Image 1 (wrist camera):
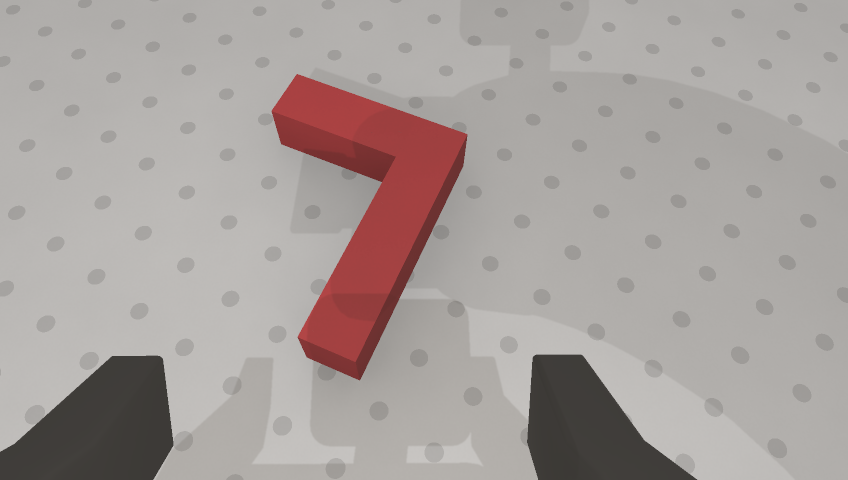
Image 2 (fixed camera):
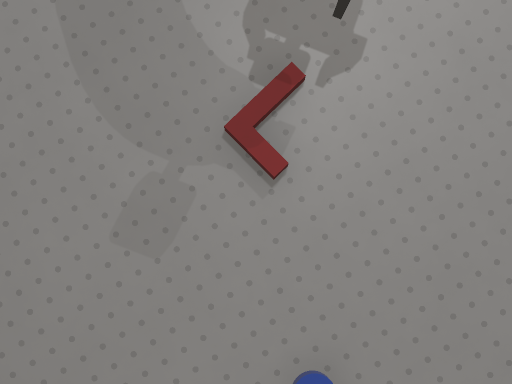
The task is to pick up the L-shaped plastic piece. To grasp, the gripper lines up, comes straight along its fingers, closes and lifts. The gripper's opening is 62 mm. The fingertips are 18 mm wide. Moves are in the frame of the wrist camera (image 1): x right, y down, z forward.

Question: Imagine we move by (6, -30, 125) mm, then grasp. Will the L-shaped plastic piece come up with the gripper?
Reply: Yes

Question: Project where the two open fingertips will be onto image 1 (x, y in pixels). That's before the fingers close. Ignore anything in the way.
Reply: (320, 235) and (489, 235)

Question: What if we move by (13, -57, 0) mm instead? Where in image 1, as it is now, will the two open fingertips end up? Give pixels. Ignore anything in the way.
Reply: (243, 67) and (603, 69)

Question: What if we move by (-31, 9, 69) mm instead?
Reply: (153, 373) and (377, 372)

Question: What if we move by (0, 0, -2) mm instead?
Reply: (163, 406) and (531, 404)

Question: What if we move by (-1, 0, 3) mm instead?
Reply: (166, 399) and (519, 397)

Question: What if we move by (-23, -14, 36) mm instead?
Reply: (131, 299) and (404, 298)

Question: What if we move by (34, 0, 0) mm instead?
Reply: (365, 403) and (723, 401)
